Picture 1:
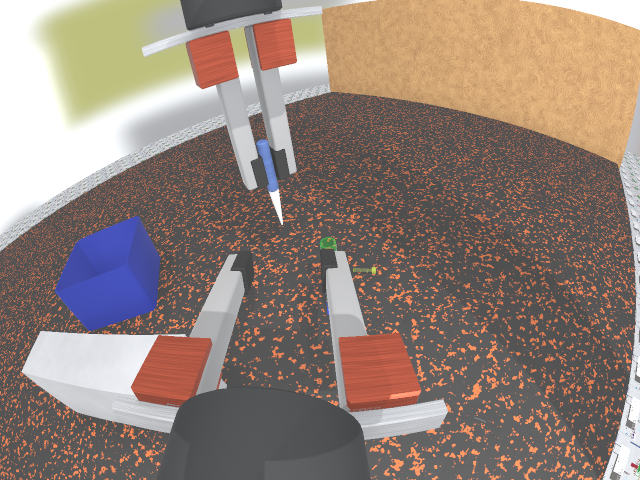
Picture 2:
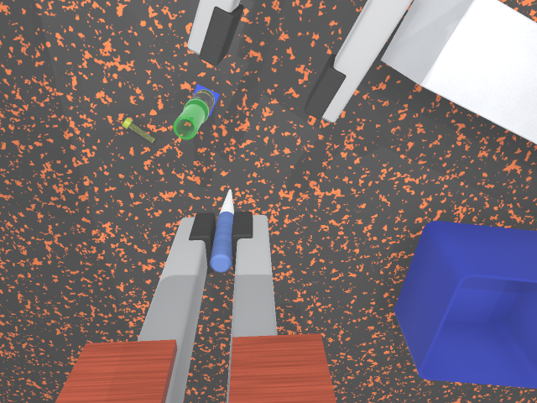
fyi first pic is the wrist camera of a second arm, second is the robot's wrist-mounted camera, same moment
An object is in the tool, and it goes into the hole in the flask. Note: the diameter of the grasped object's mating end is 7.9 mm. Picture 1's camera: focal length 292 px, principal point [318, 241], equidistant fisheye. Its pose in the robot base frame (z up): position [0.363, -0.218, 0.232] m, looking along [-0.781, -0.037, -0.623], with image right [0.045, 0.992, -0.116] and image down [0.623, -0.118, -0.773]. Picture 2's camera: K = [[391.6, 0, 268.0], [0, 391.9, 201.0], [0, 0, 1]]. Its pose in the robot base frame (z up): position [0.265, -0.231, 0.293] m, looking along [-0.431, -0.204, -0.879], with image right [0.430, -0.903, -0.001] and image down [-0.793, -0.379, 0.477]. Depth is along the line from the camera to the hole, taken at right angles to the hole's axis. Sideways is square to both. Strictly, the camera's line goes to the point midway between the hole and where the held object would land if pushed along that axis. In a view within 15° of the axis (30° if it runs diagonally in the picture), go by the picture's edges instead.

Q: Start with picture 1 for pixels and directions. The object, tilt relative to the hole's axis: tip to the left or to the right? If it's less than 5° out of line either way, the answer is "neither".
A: neither

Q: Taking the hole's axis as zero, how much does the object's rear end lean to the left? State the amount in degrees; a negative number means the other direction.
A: 0

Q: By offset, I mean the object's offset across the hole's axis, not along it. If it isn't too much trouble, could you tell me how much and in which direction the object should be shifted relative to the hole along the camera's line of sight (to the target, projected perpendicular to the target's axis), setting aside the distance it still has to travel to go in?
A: 24 mm toward the camera

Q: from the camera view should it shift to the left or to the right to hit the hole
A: to the right

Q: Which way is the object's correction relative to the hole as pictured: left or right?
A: Right
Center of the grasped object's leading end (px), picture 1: [282, 224]
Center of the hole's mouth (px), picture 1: [327, 242]
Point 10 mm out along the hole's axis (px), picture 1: [326, 233]
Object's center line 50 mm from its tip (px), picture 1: [269, 171]
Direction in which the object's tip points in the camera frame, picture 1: [0.11, 0.71, 0.69]
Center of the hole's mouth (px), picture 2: [185, 128]
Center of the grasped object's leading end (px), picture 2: [230, 190]
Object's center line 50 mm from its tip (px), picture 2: [224, 234]
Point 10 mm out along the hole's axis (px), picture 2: [182, 132]
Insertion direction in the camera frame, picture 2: [-0.04, -0.40, 0.91]
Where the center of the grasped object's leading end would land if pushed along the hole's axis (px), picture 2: [230, 185]
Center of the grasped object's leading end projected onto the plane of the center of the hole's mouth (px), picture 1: [284, 230]

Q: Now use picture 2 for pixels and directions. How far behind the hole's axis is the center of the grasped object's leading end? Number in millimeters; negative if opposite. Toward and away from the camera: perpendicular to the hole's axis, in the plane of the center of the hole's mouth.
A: 23

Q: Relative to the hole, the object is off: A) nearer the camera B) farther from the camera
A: B
